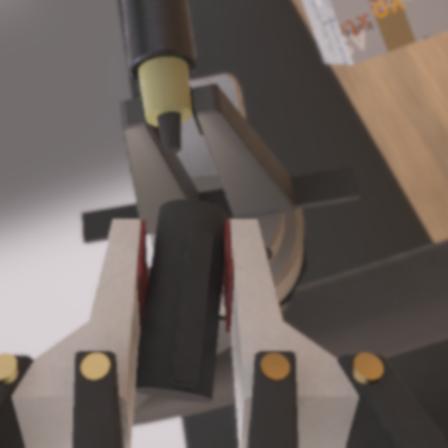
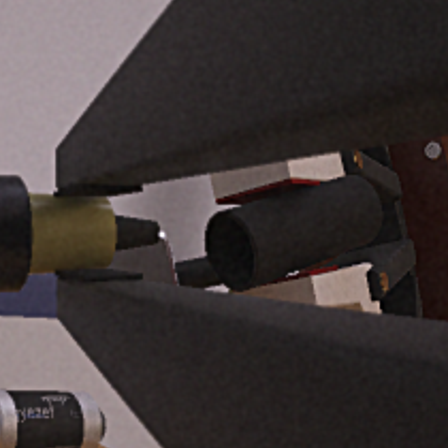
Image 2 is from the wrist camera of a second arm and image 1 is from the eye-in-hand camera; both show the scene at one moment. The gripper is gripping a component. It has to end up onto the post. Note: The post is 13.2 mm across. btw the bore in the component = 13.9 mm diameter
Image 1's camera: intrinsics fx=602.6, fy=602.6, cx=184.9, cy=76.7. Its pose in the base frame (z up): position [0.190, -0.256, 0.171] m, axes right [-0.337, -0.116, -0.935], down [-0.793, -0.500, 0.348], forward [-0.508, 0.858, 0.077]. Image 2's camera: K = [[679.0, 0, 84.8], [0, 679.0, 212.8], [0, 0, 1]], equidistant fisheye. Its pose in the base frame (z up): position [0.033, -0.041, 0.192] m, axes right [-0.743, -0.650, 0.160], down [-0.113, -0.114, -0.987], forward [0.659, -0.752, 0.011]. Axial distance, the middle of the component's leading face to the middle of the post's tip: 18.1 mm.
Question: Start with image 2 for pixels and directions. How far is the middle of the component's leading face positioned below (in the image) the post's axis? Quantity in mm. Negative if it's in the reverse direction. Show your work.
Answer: Leading end at (229, 252), post at (155, 232)
Gap along the axis ≈ 18.1 mm
Pushed straight on, it lands at (141, 254)
Its miss has a component of 21.4 px toward the bottom of the picture
Scale that way ≈ 5.77 px/mm
Offset = 21.4 / 5.77 = 3.7 mm
Answer: 3.7

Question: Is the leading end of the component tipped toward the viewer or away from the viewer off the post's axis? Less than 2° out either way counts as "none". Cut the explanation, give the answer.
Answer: Toward

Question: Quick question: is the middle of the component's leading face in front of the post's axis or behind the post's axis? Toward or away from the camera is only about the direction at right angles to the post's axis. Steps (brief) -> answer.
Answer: Leading end at (229, 252), post at (155, 232)
Gap along the axis ≈ 18.1 mm
Pushed straight on, it lands at (141, 254)
Its miss has a component of 14.3 px away from the viewer
Scale that way ≈ 2.31 px/mm
Offset = 14.3 / 2.31 = 6.2 mm
Answer: Behind

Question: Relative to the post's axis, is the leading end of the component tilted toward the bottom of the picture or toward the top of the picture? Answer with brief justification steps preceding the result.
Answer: Leading end at (229, 252)
30 mm back along its center line: (333, 217)
If it were straight, that would be at (350, 248)
The difference has a component of 32.0 px toward the top of the picture
At about 4.71 px/mm, that's 32.0 / 4.71 = 6.8 mm
Its back end leans asin(6.8 / 30) = 13° that way, so its leading end points toward the bottom of the picture
Answer: Down
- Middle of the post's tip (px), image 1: (173, 150)
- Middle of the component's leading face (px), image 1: (193, 212)
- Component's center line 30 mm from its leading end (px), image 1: (176, 355)
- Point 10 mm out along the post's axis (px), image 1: (177, 189)
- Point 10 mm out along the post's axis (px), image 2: (207, 232)
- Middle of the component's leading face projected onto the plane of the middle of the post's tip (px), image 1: (184, 139)
